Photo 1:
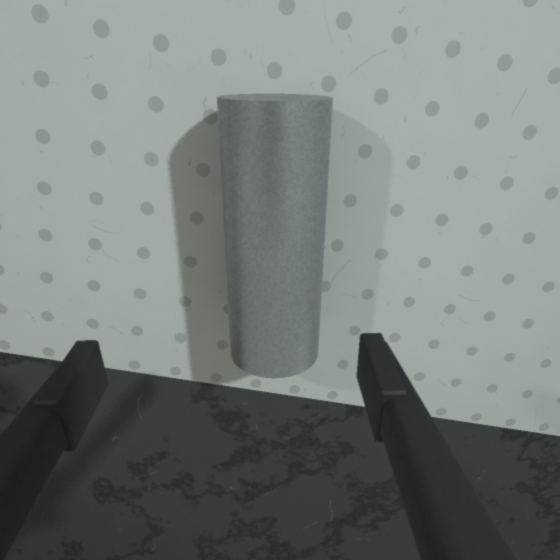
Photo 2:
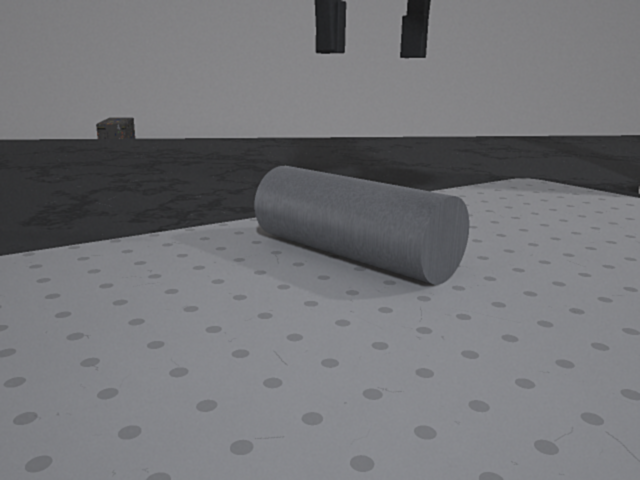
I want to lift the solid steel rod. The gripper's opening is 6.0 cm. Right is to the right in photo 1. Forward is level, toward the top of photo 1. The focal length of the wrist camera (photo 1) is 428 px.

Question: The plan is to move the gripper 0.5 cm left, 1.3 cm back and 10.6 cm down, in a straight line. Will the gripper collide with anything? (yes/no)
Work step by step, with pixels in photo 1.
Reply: Path of the gripper's tip: (231, 358) to (238, 244)
Height above the table: 9.8 cm to -0.8 cm
After 6.7 cm, a finger hits the solid steel rod at (316, 255).
Answer: yes

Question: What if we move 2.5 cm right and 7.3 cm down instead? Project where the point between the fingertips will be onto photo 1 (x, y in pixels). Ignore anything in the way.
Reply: (309, 244)

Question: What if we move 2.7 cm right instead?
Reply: (347, 356)

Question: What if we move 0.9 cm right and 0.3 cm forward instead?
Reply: (271, 347)

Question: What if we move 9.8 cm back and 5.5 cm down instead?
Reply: (251, 459)

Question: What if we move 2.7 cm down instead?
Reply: (238, 302)

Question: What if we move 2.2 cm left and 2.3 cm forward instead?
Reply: (121, 273)

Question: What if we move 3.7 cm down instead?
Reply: (240, 285)

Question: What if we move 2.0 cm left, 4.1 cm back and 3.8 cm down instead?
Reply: (190, 387)
